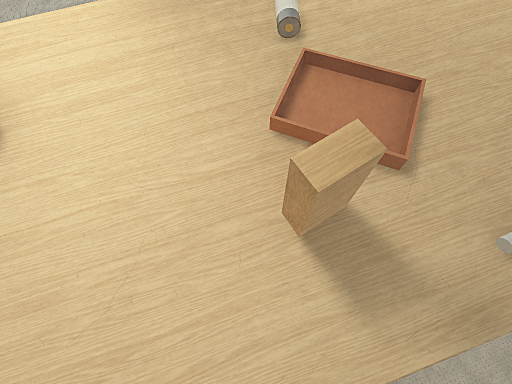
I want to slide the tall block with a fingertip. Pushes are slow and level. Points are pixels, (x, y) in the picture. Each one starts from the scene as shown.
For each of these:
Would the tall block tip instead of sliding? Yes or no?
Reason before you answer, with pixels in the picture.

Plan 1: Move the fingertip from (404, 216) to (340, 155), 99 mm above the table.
Center of mass: (323, 187)
The push is 99 mm up, and the edge of the base is 18 mm past the center of mass.
Tipping takes table friction over about 0.2, and most tables have more.
Answer: Yes

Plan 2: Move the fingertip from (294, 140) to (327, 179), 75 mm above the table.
Center of mass: (323, 187)
The push is 75 mm up, and the edge of the base is 16 mm past the center of mass.
Tipping takes table friction over about 0.2, and most tables have more.
Answer: Yes
